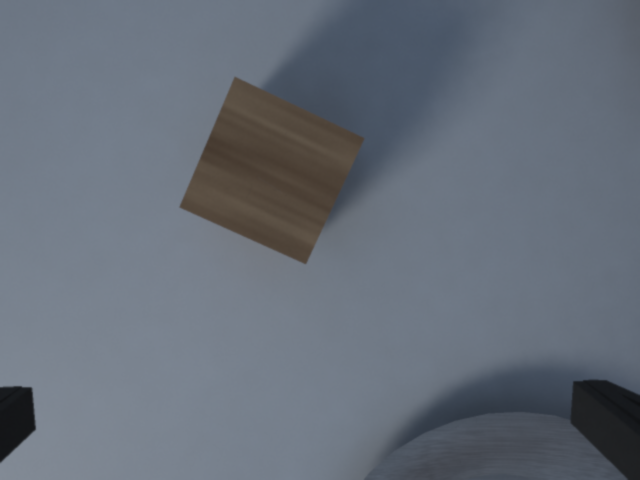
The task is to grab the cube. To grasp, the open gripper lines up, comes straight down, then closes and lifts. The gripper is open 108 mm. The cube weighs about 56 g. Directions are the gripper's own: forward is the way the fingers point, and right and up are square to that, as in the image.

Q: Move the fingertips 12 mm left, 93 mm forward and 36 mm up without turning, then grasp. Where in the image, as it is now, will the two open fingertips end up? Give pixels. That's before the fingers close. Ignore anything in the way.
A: [130, 200] and [419, 199]

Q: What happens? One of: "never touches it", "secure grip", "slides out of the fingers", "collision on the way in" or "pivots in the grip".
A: secure grip

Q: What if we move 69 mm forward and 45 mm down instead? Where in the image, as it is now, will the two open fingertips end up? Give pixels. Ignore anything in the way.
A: [155, 437] and [463, 433]

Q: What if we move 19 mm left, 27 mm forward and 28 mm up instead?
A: [5, 251] and [445, 247]
